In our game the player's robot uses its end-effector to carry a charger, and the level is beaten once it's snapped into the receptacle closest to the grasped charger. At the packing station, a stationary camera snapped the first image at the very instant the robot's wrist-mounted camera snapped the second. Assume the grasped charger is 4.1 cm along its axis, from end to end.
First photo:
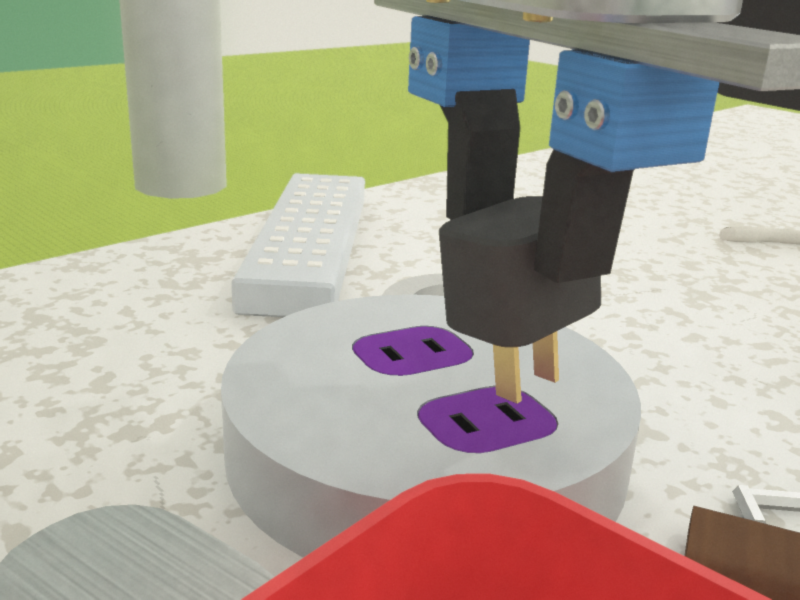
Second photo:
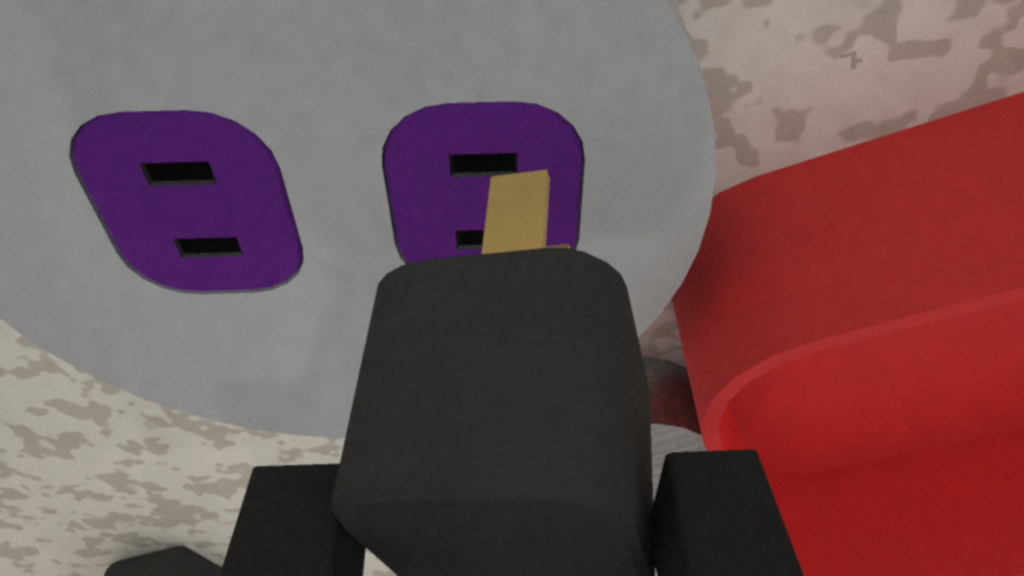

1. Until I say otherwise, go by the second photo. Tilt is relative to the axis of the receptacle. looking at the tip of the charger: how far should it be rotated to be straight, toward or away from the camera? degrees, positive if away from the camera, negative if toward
+6°
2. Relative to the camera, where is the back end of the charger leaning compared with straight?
Away from the camera
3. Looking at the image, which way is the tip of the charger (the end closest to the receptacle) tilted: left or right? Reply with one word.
right
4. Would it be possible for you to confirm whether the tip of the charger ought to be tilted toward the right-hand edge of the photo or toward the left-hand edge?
It ought to be tilted toward the left-hand edge.
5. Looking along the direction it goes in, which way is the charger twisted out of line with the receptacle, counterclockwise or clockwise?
It's twisted 13° counterclockwise out of line.
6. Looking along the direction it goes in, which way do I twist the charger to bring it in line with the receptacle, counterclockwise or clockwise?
Twist it 13° clockwise.
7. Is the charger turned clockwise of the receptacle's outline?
No.
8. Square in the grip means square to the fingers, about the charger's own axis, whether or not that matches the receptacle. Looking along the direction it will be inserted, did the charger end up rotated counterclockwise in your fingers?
Yes
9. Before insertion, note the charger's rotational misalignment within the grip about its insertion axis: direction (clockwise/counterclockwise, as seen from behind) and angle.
Counterclockwise, 14°
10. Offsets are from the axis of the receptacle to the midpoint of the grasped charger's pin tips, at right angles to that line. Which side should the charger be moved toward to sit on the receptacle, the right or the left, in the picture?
left
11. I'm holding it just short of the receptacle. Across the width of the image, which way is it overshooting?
To the right.
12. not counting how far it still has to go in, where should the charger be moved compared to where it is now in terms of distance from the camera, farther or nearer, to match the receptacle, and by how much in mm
farther, 6.3 mm
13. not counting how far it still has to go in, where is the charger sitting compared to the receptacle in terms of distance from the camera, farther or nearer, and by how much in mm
nearer, 6.3 mm
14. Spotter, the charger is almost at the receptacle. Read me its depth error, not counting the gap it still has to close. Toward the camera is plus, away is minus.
+6.3 mm
